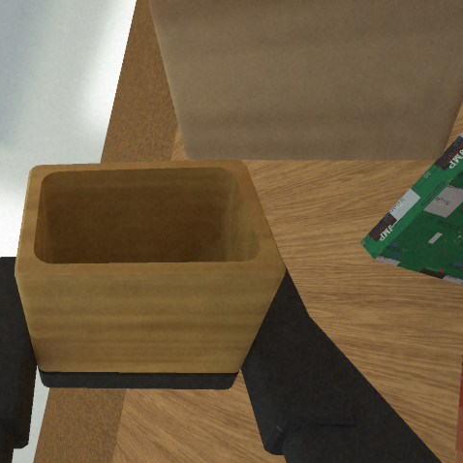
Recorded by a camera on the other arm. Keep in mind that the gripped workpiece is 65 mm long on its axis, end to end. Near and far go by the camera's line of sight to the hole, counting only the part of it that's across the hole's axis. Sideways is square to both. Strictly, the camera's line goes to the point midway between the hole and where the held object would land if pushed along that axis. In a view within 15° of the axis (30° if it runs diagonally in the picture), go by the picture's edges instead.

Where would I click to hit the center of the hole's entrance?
(140, 211)
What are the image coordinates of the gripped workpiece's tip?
(303, 115)
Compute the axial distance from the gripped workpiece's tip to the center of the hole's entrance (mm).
10.1 mm
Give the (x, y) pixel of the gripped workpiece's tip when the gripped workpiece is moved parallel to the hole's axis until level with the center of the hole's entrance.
(276, 190)
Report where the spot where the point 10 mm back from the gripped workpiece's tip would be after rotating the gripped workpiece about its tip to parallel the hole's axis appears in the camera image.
(341, 13)
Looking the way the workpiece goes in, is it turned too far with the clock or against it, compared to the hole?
With it
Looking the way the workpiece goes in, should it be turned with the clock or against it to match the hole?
Against it
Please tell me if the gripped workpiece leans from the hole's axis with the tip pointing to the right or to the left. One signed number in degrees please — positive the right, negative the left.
15
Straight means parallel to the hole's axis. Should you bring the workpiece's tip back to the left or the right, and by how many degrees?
The left, 15°
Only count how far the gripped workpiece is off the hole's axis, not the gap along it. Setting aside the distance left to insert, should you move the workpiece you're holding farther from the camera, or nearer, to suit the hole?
Nearer
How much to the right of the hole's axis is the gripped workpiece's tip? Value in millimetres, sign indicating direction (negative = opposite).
14.3
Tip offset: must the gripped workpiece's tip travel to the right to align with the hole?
No
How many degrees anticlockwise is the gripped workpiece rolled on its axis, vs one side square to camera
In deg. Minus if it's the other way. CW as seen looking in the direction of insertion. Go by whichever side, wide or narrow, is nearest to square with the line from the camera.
-4
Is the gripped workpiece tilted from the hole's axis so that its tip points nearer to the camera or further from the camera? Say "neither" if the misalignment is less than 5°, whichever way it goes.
Further
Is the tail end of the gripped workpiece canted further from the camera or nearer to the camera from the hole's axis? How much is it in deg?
Nearer, 11°
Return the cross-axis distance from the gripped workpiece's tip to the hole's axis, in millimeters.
16.3 mm
